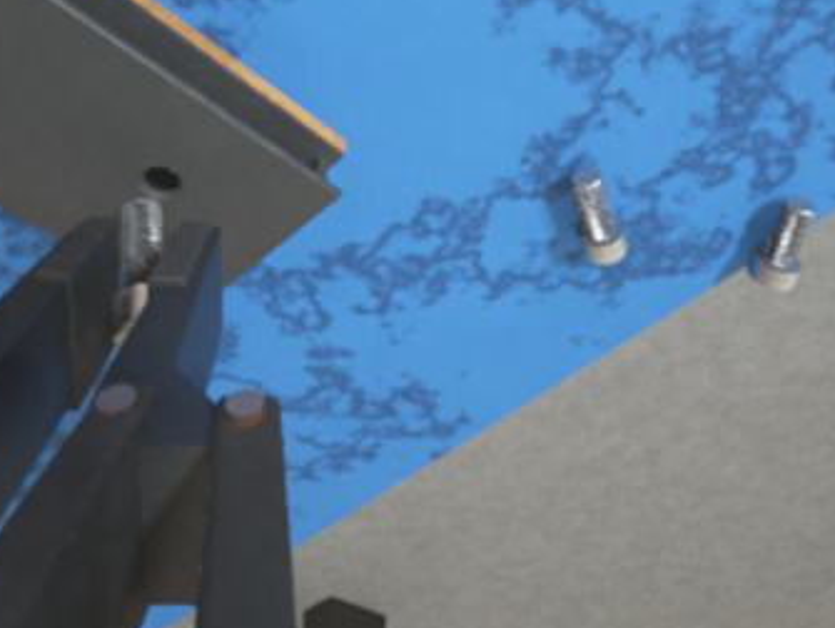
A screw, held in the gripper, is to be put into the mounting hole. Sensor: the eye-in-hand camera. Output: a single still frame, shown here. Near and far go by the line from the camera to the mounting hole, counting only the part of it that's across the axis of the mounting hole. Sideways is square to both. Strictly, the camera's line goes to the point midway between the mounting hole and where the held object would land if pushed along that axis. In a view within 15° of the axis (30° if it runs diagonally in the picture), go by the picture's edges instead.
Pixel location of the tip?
x=141, y=207
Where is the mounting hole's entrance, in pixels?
x=160, y=183
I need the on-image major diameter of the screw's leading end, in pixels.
37 px
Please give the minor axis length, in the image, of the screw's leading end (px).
18 px
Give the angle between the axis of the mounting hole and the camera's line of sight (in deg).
45°
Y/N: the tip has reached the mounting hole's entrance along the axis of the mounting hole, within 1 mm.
No
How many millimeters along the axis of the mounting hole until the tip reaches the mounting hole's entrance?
7.6 mm
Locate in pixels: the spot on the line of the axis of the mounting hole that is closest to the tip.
x=151, y=207
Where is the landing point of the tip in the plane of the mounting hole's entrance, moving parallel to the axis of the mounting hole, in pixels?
x=151, y=184
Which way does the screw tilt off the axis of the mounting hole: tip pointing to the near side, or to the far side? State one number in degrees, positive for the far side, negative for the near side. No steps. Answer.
-10
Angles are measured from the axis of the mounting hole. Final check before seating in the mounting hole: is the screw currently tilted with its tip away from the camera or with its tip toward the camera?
It is tilted with its tip 10° toward the camera.
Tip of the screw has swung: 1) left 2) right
1
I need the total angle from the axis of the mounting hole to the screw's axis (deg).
22°
